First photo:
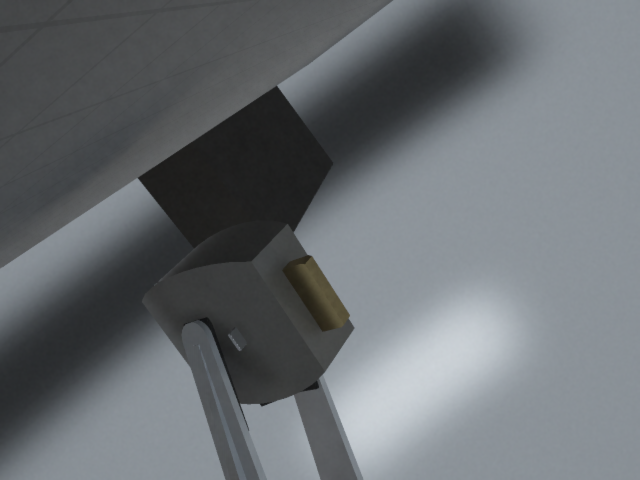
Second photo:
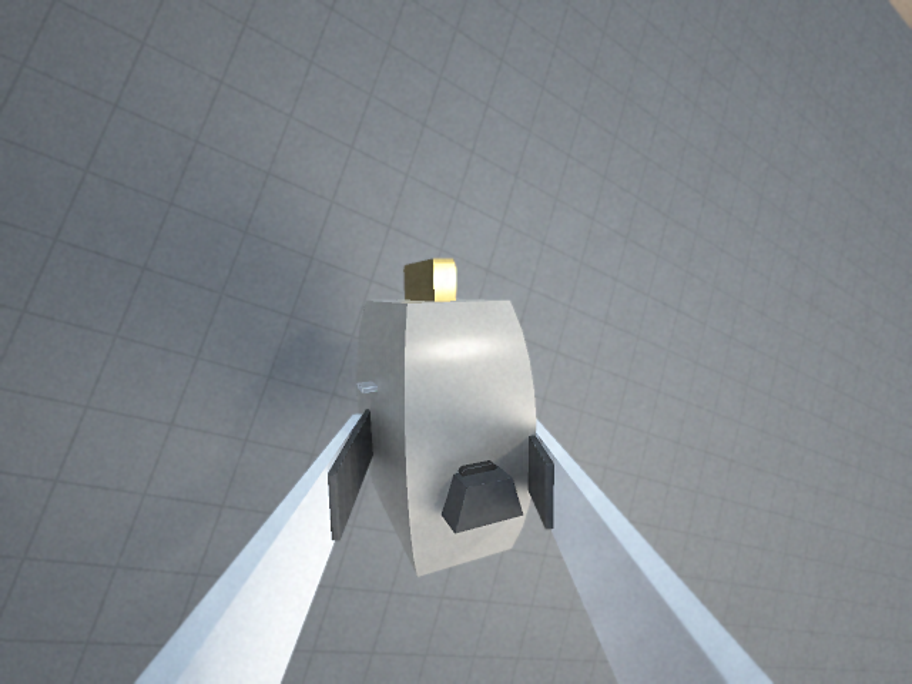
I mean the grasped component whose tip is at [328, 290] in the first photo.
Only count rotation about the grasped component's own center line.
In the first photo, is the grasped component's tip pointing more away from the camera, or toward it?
Toward
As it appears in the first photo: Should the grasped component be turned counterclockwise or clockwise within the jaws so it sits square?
Clockwise
